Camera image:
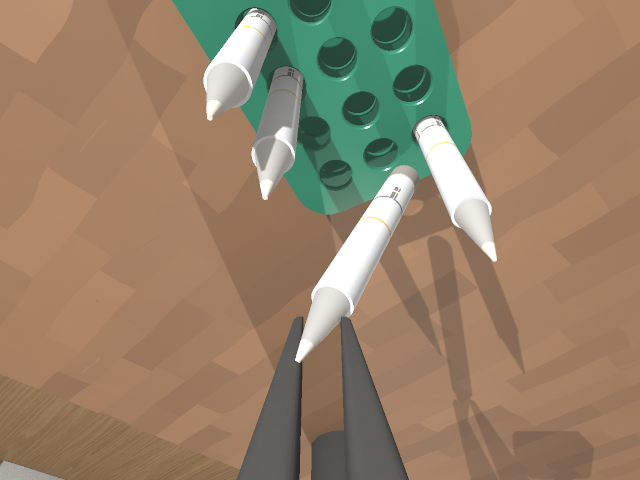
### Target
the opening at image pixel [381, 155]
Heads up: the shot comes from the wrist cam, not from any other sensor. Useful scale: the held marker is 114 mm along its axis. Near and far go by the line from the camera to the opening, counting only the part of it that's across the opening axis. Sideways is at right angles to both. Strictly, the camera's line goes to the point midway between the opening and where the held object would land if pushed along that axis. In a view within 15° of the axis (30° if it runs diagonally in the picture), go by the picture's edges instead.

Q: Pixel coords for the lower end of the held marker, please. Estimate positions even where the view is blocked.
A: (405, 177)
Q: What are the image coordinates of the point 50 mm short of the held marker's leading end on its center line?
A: (373, 232)
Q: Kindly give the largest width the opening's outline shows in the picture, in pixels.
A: 35 px
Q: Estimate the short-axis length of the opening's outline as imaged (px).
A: 31 px
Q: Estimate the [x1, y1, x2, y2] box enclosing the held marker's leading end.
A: [393, 166, 417, 188]
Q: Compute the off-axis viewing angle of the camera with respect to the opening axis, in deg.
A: 27.6 deg
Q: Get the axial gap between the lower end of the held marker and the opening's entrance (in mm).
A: 10 mm
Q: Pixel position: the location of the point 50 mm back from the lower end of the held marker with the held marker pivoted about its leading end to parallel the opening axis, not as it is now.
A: (427, 247)
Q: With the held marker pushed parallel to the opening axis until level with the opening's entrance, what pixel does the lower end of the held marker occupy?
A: (401, 167)
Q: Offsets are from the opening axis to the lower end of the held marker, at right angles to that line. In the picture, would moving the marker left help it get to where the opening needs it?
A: Yes
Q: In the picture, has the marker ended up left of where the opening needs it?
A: No
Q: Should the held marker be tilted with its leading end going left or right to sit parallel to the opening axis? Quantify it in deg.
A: left, 19.9 deg
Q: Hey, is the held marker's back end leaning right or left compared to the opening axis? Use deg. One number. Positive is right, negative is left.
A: -19.9
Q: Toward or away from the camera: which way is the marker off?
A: Away from the camera
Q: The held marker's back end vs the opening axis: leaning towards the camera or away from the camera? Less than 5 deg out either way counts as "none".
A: towards
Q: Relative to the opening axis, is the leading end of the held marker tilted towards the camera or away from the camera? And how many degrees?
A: away, 12.3 deg
